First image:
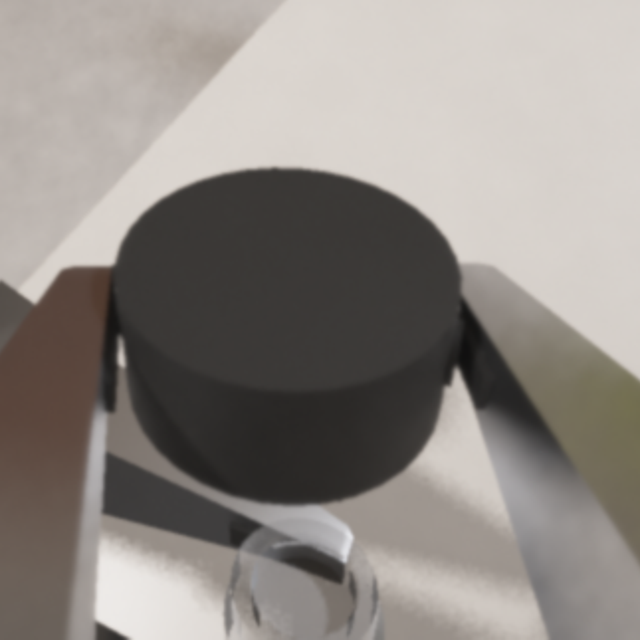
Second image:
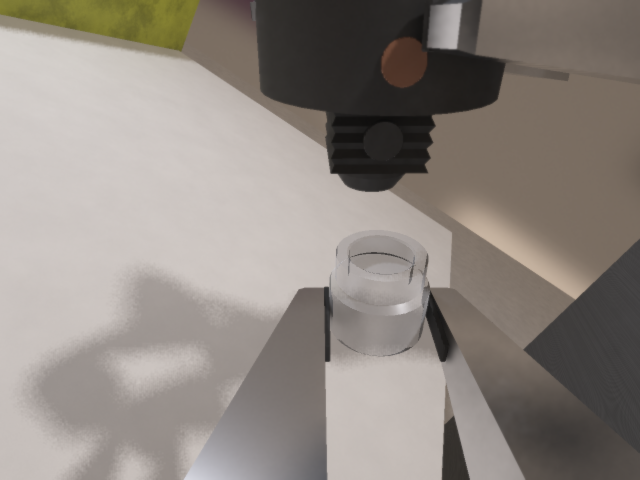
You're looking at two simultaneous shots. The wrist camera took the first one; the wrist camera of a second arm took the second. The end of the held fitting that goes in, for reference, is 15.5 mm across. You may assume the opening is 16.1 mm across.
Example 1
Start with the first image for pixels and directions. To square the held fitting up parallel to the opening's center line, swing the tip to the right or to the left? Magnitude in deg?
0.9 deg right
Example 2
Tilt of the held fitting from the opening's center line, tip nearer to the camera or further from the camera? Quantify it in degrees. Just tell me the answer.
0.7 deg further
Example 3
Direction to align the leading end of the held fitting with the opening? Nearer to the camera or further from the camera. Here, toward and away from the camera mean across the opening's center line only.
nearer
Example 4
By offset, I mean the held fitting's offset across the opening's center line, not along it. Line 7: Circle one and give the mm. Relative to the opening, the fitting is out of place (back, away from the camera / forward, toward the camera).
Back, away from the camera, 6.5 mm
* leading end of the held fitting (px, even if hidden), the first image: [278, 455]
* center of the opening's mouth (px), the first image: [303, 583]
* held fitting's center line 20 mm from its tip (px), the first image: [280, 360]
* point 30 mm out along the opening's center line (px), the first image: [306, 456]
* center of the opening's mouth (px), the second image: [381, 253]
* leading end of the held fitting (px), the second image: [369, 181]
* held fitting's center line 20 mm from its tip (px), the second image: [376, 78]
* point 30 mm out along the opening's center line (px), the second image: [393, 132]
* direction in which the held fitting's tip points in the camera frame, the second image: [-0.01, 0.86, 0.51]
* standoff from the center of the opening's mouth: 0.0216 m
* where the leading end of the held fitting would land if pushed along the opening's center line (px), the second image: [363, 266]
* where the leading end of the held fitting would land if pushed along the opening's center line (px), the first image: [279, 542]
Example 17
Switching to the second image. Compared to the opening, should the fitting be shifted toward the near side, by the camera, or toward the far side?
Toward the far side, 6.3 mm.
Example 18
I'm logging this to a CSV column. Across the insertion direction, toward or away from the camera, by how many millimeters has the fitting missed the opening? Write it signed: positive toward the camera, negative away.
6.3
